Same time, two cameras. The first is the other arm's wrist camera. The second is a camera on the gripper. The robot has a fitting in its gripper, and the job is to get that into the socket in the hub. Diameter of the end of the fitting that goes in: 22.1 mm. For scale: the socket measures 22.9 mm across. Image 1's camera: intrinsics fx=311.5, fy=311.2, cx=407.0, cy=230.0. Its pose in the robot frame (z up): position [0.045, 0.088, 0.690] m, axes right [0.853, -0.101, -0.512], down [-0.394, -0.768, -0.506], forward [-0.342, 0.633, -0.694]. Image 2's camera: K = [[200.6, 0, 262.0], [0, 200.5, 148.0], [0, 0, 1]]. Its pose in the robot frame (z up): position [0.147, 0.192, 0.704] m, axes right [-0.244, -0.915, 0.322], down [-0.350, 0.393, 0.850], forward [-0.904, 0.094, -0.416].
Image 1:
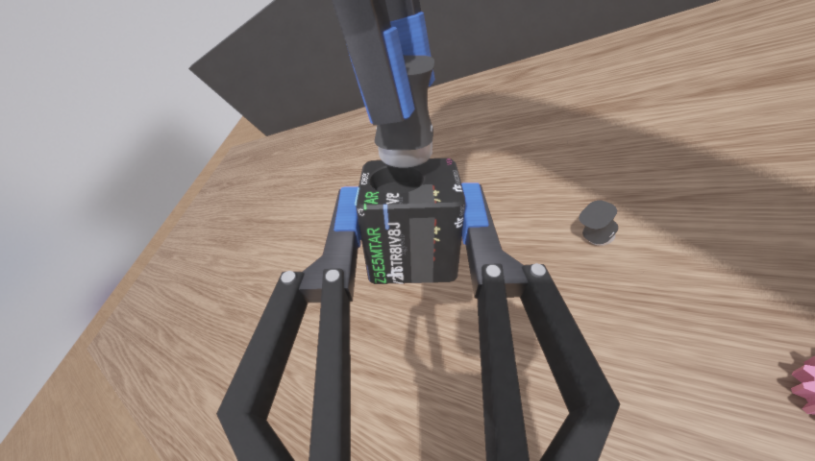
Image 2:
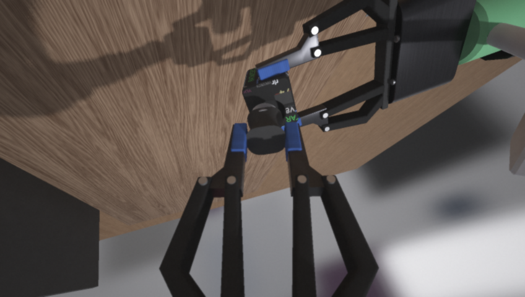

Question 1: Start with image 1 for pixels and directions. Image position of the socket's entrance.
(396, 177)
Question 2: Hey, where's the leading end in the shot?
(405, 154)
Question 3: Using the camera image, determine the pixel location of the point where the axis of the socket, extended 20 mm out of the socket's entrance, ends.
(393, 132)
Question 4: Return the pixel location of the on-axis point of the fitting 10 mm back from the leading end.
(404, 131)
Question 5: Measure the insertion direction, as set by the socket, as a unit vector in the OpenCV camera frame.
[0.03, 0.76, 0.64]
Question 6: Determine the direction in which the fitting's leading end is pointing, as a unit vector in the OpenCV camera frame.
[0.04, 0.75, 0.66]
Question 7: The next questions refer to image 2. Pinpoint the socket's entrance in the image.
(271, 113)
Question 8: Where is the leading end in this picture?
(264, 115)
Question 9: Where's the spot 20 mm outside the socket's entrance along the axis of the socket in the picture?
(272, 126)
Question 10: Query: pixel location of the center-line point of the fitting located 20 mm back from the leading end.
(265, 129)
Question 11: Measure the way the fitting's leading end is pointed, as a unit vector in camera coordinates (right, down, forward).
[-0.01, -0.62, 0.78]
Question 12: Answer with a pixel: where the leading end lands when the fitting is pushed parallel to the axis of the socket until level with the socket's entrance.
(264, 110)
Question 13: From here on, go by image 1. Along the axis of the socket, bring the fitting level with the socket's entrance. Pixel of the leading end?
(406, 172)
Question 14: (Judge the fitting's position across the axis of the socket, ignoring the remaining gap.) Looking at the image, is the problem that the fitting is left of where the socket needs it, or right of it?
It's right of it.
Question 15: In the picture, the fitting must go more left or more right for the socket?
More left
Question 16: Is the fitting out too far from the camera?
Yes
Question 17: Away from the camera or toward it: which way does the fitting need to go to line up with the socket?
toward
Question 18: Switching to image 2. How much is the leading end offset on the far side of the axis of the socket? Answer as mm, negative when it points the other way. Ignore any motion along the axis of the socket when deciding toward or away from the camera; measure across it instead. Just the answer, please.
-2.8
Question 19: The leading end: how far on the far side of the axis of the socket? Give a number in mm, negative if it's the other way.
-2.8
